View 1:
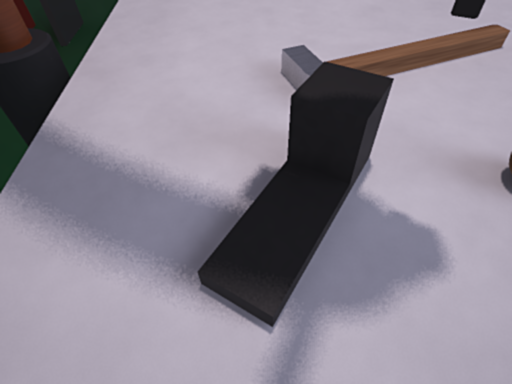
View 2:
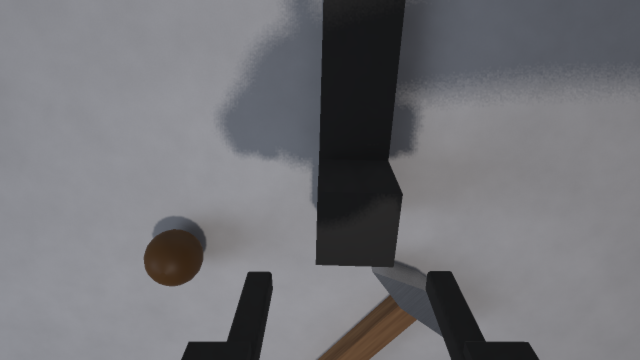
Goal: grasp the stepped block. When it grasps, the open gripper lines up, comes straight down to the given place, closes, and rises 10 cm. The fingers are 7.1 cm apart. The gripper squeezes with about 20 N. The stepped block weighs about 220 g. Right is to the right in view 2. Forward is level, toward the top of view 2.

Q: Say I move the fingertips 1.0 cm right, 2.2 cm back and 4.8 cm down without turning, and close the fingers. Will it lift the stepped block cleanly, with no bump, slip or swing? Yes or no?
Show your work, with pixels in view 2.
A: Open fingertips: (301, 258) and (418, 258)
Their height above the table: 7.3 cm
Way in: clear.
Between the pads: nothing. They close 0.5 cm short of it.
Answer: No
